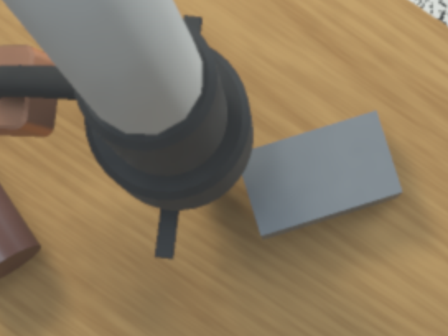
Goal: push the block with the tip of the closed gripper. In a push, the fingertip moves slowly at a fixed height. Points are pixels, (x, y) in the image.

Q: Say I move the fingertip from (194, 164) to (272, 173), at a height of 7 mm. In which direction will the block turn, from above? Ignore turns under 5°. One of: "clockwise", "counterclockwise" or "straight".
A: straight
